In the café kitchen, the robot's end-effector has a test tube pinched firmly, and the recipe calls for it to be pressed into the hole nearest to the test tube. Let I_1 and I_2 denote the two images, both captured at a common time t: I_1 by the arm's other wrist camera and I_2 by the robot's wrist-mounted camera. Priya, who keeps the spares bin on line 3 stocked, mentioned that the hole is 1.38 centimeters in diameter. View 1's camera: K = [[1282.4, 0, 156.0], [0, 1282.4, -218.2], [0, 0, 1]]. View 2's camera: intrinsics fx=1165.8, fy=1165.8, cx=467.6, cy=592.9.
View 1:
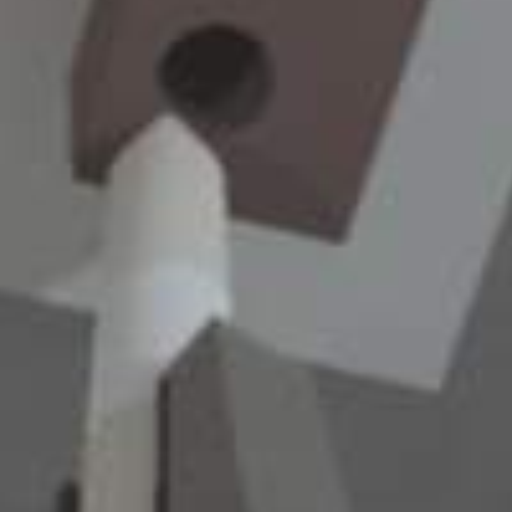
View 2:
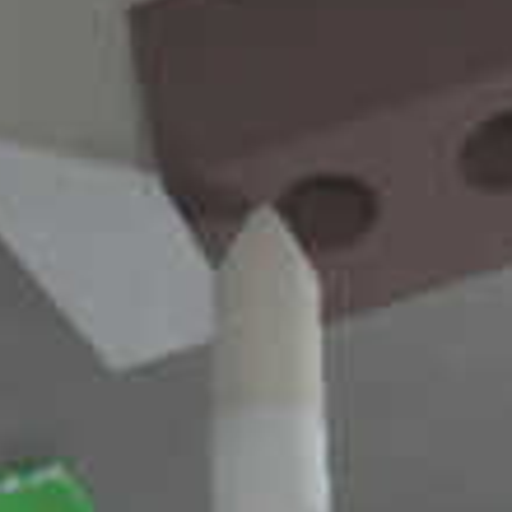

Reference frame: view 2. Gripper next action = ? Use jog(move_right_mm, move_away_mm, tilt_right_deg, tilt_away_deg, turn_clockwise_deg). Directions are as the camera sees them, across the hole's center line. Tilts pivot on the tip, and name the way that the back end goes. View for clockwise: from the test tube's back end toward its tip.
jog(7.0, 3.0, 10, 2, 0)
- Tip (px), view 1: [166, 126]
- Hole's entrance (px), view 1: [215, 81]
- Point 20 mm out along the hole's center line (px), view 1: [241, 161]
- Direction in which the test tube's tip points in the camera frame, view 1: [0.02, -0.31, 0.95]
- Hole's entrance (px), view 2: [324, 215]
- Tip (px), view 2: [264, 214]
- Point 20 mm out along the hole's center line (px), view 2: [359, 346]
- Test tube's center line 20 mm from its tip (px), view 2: [267, 350]
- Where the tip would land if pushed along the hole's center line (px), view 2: [263, 211]
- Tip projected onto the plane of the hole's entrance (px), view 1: [166, 124]
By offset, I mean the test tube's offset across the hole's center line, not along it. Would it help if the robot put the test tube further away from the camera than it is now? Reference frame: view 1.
No
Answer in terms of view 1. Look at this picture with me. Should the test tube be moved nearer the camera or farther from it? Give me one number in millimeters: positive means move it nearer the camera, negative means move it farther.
+3.6 mm
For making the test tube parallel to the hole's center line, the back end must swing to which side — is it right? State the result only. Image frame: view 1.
Yes
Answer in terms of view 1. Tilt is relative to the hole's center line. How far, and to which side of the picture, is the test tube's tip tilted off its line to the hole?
7° to the right
